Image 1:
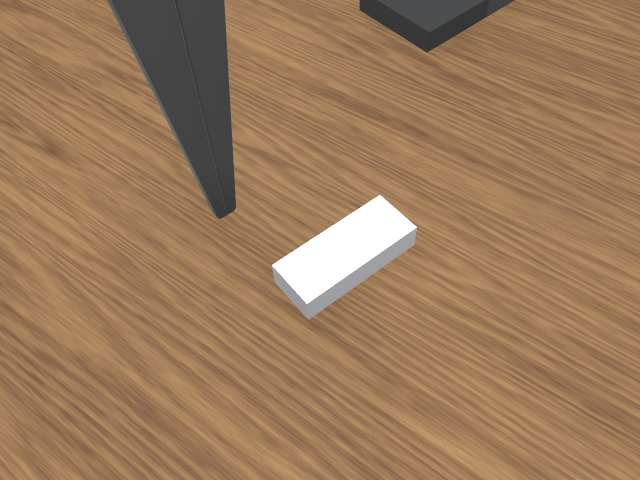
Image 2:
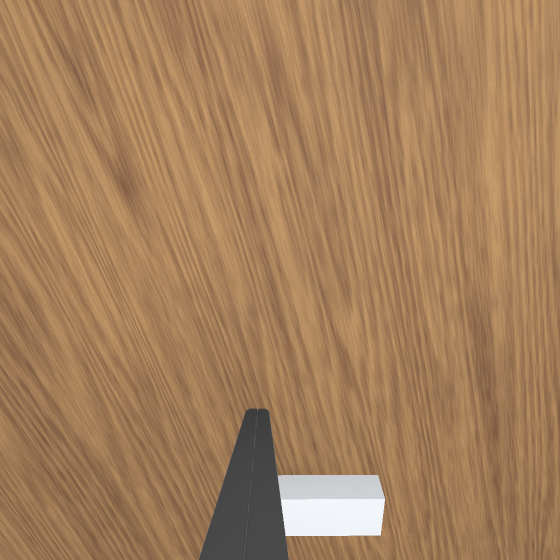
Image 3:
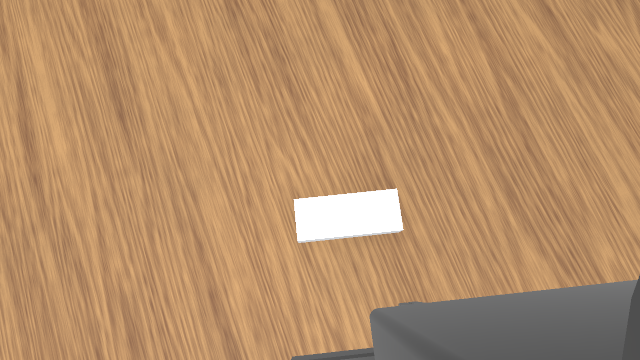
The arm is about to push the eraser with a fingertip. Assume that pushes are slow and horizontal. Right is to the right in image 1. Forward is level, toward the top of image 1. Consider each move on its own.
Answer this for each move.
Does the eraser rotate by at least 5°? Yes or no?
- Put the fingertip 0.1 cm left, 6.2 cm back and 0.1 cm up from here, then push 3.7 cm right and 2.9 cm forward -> No
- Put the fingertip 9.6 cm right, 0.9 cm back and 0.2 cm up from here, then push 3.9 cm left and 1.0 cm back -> No
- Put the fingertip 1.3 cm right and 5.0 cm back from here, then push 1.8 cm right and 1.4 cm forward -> No
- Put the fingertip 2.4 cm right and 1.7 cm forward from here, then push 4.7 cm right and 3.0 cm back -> Yes
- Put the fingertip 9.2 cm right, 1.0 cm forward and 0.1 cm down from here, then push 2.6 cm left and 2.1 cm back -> No
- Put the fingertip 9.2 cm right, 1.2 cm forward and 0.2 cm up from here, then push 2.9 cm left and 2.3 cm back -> No
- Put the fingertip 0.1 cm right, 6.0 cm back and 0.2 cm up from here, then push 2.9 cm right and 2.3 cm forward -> No
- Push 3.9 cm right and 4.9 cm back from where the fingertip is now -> Yes
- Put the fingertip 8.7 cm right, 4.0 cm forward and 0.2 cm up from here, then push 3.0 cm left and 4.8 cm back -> No
